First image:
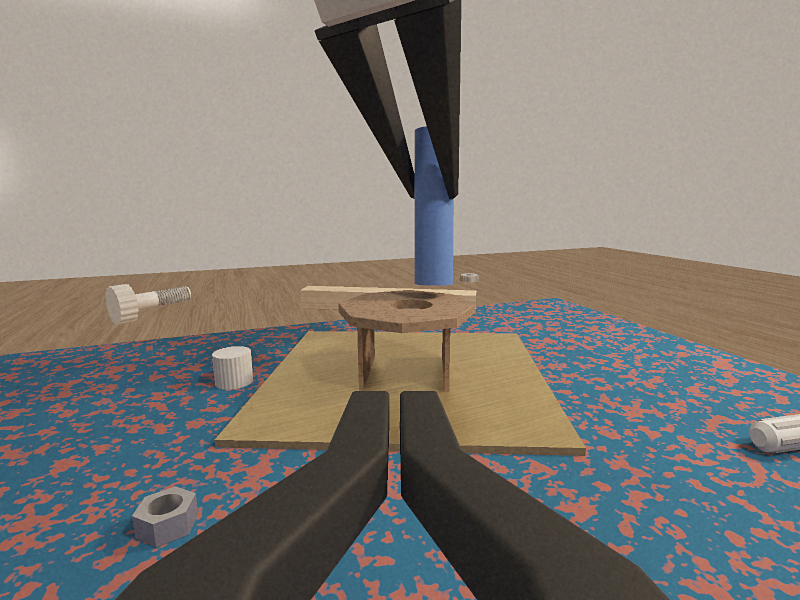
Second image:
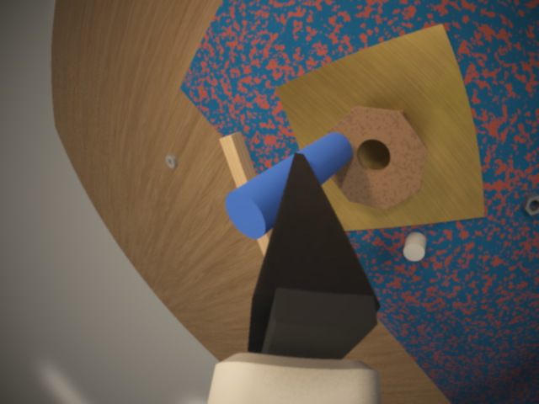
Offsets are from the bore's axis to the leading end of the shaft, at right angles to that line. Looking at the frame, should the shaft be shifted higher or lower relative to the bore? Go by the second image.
Lower
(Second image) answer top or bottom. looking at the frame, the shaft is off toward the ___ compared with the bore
top
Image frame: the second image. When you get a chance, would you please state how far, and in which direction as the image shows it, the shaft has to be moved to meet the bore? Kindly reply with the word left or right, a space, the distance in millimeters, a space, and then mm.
right 29.1 mm
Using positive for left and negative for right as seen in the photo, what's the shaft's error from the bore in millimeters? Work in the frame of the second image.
+29.1 mm
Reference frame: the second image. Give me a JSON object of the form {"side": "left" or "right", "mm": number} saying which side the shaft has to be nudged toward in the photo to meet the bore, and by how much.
{"side": "right", "mm": 29.1}
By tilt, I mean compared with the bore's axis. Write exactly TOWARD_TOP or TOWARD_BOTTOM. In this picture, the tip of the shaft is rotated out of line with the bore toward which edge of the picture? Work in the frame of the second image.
TOWARD_TOP
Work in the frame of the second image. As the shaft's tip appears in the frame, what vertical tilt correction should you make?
Tip tilted down
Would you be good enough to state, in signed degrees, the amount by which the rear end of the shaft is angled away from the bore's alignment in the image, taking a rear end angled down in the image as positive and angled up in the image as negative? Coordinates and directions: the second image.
+3°
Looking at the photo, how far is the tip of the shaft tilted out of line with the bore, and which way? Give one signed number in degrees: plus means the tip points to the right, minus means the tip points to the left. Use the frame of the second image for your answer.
5°
